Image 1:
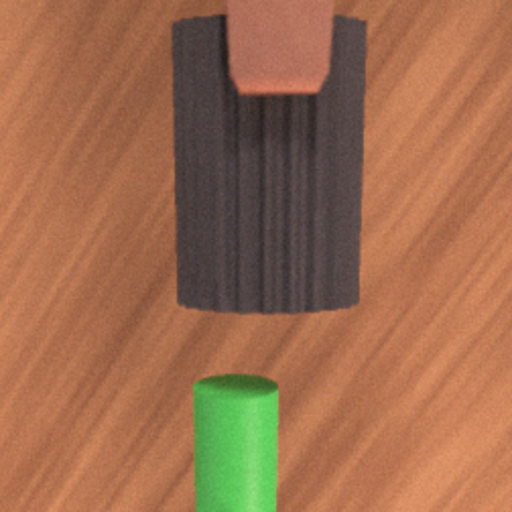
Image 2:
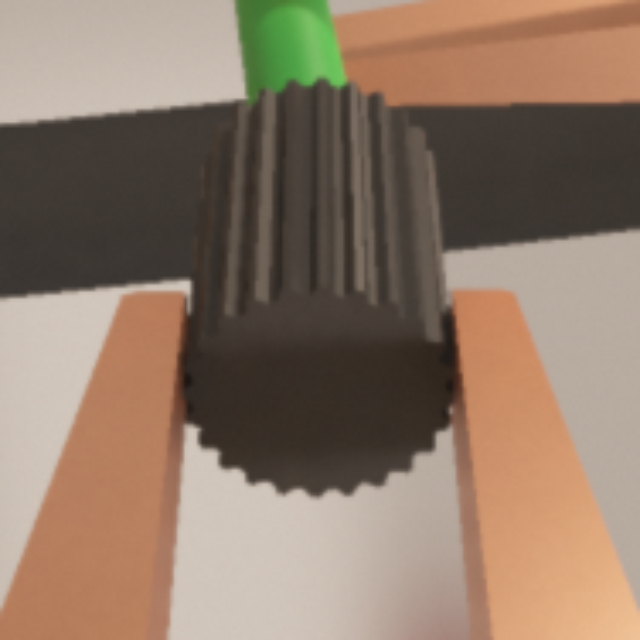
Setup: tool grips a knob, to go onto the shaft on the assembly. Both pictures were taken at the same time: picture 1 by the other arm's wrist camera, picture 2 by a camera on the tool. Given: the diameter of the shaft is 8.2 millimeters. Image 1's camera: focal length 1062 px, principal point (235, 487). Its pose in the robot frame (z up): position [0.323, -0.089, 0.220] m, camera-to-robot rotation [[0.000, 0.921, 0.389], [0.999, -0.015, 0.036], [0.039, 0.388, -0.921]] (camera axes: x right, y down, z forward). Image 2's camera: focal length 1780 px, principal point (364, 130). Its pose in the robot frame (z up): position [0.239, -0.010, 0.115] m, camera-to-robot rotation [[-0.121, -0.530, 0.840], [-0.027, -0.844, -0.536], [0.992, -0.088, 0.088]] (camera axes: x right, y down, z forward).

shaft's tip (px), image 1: (235, 386)
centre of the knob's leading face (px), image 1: (267, 302)
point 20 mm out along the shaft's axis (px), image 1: (235, 170)
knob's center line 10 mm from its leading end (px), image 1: (268, 190)
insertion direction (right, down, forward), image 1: [0.00, 0.92, 0.39]
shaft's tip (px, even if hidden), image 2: (306, 151)
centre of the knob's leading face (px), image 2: (318, 177)
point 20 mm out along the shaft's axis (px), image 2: (334, 311)
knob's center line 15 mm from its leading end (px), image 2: (318, 306)
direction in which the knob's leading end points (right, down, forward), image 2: [-0.02, -0.54, 0.84]
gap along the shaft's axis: 8.2 mm
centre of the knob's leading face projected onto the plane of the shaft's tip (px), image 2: (307, 117)
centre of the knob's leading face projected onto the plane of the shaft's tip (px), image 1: (266, 386)

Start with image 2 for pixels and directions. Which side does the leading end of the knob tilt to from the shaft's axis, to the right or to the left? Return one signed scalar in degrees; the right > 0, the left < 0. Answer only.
6

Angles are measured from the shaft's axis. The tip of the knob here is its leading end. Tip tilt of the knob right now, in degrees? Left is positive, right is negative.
-6°

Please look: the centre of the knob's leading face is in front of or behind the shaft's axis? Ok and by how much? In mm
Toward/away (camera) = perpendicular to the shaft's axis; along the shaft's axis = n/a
3.0 mm in front

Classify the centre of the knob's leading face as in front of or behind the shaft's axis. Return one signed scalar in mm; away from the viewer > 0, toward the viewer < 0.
-3.0

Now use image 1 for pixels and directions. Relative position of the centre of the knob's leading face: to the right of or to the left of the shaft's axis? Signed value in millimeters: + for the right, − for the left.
3.0
